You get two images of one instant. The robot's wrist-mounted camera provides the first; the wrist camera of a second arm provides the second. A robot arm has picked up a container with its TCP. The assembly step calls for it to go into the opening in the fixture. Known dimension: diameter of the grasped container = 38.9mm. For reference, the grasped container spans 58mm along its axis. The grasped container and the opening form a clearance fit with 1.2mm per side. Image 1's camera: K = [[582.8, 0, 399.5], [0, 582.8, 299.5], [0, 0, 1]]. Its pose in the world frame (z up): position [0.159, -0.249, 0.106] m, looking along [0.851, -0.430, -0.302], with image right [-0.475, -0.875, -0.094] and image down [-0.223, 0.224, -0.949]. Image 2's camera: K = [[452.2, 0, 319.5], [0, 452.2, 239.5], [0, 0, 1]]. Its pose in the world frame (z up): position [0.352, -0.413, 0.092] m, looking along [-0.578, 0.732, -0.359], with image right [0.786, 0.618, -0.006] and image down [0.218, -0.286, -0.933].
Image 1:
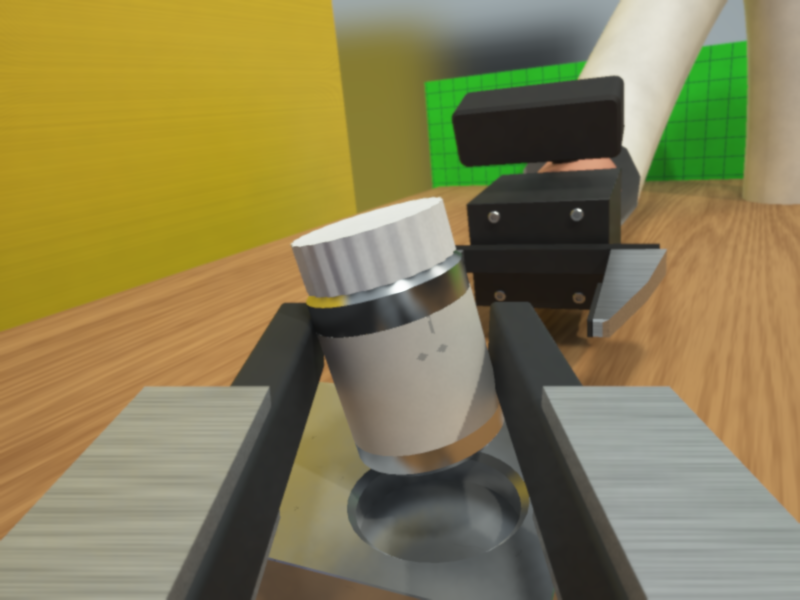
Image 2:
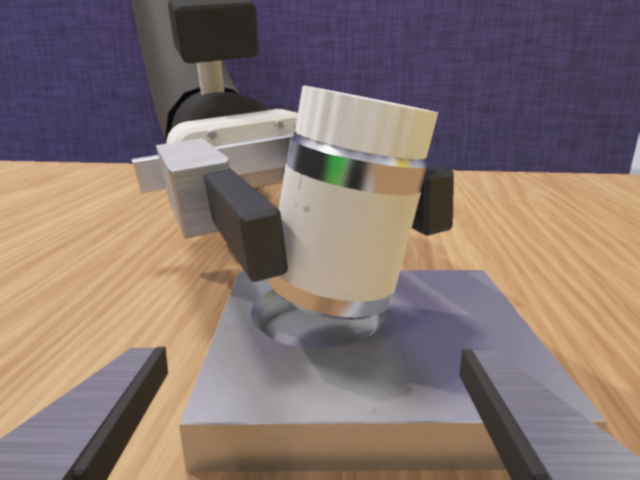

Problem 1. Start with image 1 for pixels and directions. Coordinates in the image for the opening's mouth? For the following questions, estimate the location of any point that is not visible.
(436, 496)

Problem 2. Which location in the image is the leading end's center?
(432, 435)

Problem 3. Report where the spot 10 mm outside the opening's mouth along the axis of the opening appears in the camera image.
(433, 461)

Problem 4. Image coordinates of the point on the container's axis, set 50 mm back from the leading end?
(376, 253)

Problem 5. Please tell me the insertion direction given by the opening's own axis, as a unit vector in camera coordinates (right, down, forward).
[0.09, 0.95, 0.30]

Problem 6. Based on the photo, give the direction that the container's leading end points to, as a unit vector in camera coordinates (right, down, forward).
[0.28, 0.93, 0.25]

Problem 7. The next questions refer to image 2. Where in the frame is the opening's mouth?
(318, 309)

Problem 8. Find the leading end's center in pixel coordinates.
(328, 291)

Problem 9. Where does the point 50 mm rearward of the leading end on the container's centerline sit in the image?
(363, 129)

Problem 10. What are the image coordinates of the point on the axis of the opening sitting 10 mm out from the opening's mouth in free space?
(317, 282)

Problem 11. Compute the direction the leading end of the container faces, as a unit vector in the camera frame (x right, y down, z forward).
[-0.19, 0.93, 0.32]

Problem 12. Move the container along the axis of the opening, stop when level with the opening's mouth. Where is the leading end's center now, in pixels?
(328, 323)

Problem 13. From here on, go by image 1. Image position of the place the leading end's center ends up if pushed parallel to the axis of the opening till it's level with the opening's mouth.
(435, 473)

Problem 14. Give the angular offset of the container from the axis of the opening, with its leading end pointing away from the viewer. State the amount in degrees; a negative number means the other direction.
-2

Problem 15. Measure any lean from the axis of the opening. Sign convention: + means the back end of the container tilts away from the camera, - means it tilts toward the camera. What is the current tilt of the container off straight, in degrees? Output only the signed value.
+2

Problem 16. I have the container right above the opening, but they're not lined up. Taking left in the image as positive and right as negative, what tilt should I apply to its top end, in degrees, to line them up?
-11°

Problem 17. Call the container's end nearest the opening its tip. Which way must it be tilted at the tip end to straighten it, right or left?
left

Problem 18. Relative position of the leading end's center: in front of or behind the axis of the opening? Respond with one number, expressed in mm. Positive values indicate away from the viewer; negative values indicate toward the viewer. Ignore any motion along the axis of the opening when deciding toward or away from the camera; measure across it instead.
9
